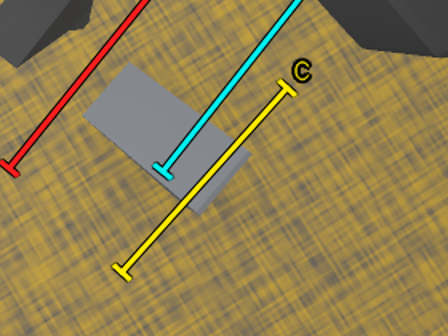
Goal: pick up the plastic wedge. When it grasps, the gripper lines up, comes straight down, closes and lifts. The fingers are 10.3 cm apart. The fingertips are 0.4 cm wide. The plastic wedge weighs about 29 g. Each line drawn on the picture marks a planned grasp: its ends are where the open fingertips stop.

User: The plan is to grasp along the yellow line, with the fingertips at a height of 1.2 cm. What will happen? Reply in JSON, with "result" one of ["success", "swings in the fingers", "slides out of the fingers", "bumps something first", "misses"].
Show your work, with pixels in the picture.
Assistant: Open fingertips: [121, 272] and [287, 88]
Way in: clear.
The fingers overlap it by 1.8 cm from their tips.
Width at the pads: 3.1 cm
Once gripped, the pads press on it head-on.
Weight: about 29 g
Center of mass: [175, 147], 1.8 cm horizontally from the middle of where it's gripped
The pads can hold that.
Answer: {"result": "success"}
